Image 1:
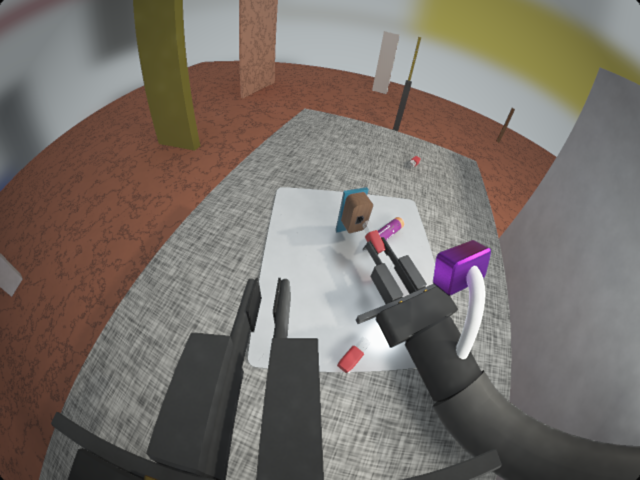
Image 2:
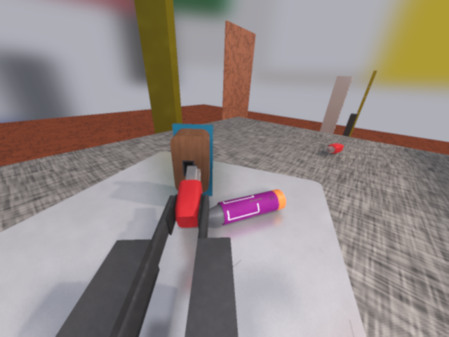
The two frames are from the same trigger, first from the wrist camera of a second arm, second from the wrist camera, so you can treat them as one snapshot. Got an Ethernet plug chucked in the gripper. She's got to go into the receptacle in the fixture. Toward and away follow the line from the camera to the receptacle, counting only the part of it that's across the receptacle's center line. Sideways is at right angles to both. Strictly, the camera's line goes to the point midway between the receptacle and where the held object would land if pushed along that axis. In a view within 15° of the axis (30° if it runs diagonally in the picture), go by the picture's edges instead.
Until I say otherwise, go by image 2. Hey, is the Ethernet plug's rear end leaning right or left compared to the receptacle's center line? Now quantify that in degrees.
right, 7 deg

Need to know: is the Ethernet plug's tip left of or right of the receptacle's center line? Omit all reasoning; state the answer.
right

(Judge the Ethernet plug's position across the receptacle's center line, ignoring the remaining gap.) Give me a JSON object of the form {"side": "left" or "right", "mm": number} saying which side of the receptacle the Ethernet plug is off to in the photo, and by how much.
{"side": "right", "mm": 4}

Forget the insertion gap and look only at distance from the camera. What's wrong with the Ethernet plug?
Too close to the camera.

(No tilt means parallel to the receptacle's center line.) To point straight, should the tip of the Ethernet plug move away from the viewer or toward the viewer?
away
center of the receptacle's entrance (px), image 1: (359, 220)
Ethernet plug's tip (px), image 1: (365, 222)
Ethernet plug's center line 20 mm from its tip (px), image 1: (372, 236)
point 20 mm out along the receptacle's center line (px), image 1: (366, 231)
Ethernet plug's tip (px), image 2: (192, 171)
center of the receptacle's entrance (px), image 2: (188, 168)
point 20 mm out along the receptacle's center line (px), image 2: (184, 182)
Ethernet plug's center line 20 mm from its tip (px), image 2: (190, 192)
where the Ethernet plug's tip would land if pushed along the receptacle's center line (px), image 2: (194, 166)
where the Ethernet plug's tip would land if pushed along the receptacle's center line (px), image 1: (362, 218)
